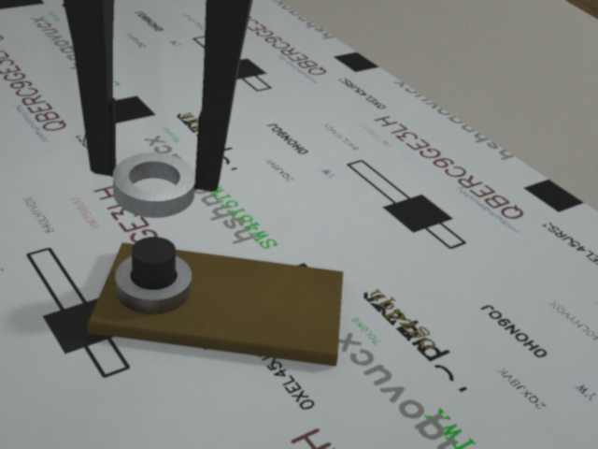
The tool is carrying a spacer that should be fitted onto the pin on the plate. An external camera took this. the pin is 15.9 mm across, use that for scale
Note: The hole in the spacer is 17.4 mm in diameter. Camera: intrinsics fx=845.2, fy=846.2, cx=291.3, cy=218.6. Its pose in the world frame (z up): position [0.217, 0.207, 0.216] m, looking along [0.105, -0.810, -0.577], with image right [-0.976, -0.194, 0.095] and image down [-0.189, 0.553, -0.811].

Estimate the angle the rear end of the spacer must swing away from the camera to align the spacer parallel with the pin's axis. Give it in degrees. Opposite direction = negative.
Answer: +3

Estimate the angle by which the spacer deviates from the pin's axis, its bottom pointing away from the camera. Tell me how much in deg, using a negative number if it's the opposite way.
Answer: +3

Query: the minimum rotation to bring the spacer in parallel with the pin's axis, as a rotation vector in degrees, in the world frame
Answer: [3, 2, 0]

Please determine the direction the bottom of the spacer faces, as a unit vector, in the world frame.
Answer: [0.03, -0.05, -1.00]

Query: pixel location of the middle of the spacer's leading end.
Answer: (154, 193)

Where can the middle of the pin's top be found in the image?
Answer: (153, 249)

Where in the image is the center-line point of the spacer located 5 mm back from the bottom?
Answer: (154, 181)

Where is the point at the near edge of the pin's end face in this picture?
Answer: (153, 263)

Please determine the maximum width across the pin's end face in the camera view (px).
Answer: 44 px

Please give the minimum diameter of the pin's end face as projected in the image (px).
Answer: 27 px

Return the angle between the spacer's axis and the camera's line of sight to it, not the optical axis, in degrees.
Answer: 53°

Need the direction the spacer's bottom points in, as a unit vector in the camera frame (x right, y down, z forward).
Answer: [-0.12, 0.78, 0.62]

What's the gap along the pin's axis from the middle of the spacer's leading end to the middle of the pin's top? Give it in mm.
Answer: 24.8 mm

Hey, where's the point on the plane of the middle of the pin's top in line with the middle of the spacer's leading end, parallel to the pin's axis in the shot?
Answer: (154, 249)
